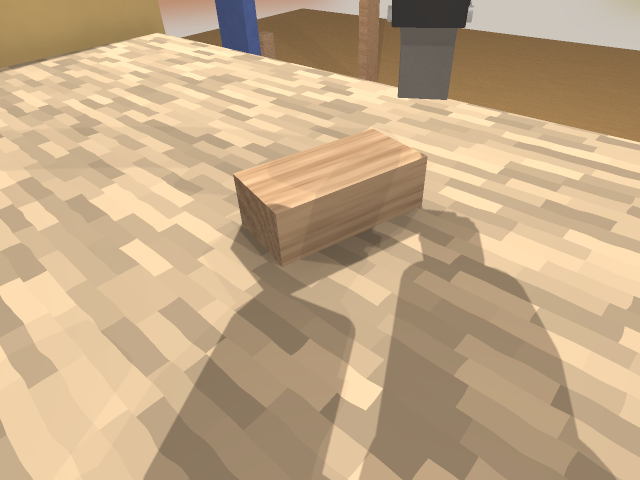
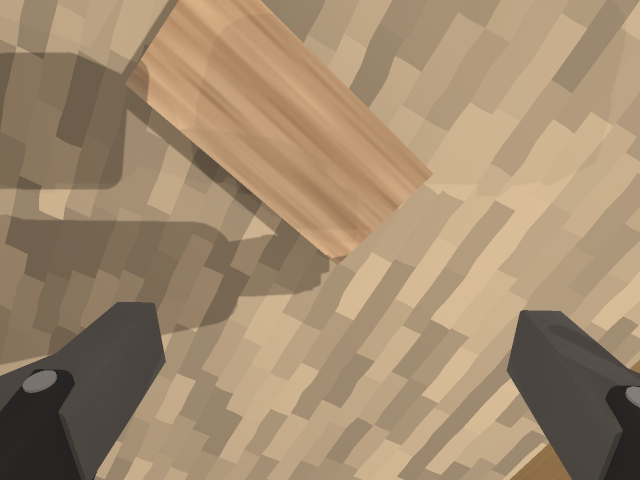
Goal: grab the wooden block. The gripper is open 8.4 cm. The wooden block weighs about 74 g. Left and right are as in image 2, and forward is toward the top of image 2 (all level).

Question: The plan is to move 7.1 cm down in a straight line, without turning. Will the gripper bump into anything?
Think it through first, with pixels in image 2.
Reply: Path of the gripper's tip: (333, 338) to (335, 232)
Height above the table: 7.8 cm to 0.8 cm
Nothing is in the way.
Answer: No.
